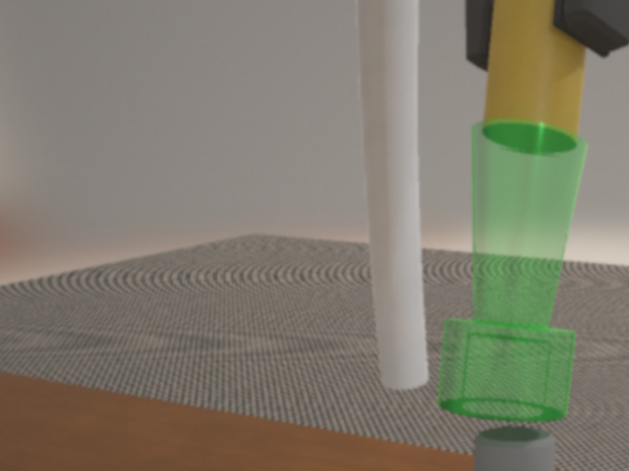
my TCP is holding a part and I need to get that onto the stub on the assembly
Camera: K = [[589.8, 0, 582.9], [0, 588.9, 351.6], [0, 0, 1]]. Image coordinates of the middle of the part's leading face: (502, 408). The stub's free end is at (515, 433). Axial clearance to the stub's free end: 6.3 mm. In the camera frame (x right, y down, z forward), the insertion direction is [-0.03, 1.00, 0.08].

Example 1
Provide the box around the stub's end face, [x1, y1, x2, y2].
[479, 426, 550, 441]

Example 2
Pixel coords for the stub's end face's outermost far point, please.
(515, 426)

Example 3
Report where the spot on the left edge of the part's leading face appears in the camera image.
(437, 403)

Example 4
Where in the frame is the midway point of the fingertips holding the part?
(543, 56)

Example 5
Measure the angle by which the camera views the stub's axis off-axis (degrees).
77°

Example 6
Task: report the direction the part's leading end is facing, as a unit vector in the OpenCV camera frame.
[-0.11, 0.99, 0.06]

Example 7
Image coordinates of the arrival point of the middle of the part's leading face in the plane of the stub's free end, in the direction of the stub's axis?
(502, 433)

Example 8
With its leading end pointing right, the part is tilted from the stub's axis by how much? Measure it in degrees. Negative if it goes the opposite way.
-5

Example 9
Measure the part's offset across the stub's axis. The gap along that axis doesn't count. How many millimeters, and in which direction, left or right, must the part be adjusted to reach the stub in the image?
3.3 mm, right

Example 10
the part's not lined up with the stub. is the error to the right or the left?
to the left
